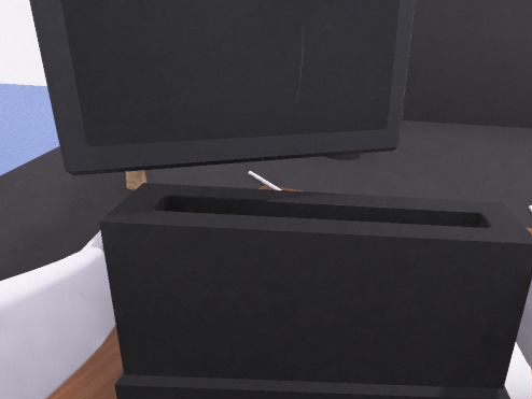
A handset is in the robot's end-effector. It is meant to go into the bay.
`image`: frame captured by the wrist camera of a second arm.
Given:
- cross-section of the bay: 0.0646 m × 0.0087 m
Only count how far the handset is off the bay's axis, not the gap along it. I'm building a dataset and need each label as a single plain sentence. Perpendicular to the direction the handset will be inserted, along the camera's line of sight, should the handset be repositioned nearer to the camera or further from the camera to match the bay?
It should be repositioned nearer to the camera.
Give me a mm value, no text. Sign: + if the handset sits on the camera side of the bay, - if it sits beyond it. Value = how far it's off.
-4.8
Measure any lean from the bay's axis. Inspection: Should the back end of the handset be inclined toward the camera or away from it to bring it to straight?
The back end should be inclined 2° away from the camera.
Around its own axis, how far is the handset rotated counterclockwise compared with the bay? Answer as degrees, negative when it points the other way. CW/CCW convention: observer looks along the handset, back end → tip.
25
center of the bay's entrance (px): (325, 210)
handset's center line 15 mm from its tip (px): (248, 76)
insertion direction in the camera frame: [-0.06, 0.90, 0.44]
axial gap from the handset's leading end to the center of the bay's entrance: 8.9 mm
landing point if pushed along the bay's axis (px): (251, 200)
